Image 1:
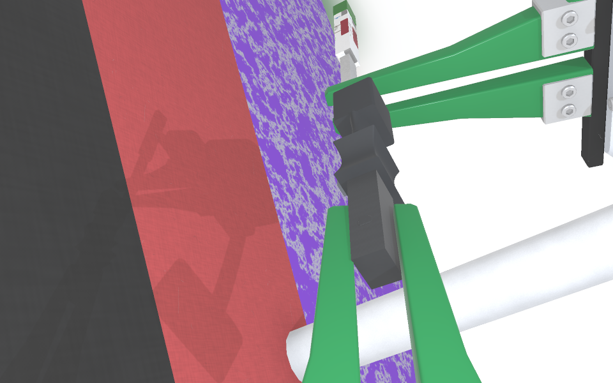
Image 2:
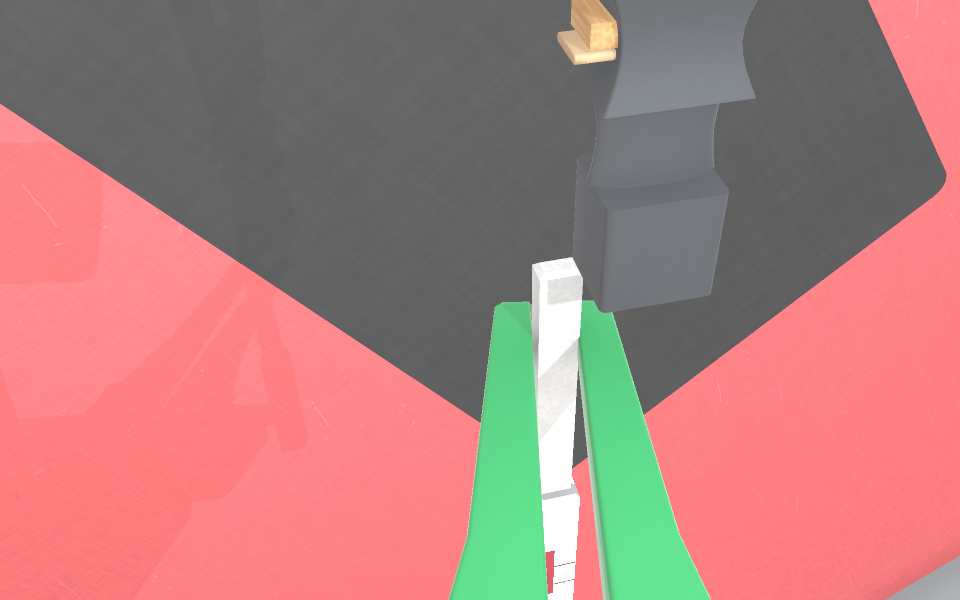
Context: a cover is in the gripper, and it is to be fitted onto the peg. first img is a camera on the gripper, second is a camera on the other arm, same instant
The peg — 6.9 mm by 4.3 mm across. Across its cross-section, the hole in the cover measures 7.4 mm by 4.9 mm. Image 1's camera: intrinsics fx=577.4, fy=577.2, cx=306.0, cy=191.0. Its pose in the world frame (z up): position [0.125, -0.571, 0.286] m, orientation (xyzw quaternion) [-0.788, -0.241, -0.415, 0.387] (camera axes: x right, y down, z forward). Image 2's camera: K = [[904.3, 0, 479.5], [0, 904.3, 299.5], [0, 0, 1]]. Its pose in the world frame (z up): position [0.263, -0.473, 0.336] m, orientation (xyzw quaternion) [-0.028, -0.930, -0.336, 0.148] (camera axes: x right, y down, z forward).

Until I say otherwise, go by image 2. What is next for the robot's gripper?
Move the cover 12.3 mm left and 3.8 mm away from the camera. Then slide it straight on.
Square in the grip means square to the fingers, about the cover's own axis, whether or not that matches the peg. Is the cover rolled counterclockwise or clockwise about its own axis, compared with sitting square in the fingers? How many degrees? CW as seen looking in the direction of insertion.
Counterclockwise, 25°
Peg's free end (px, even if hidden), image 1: (353, 131)
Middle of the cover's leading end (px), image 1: (361, 103)
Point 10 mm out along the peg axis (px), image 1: (354, 147)
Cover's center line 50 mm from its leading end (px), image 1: (371, 199)
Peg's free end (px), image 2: (557, 264)
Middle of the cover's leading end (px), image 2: (639, 275)
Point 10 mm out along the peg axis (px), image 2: (559, 211)
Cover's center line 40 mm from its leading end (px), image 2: (668, 11)
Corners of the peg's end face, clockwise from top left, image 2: (539, 262), (571, 257), (576, 267), (543, 272)
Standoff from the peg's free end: 2.0 mm
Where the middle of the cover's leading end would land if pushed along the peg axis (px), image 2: (638, 286)
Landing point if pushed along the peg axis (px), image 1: (361, 100)
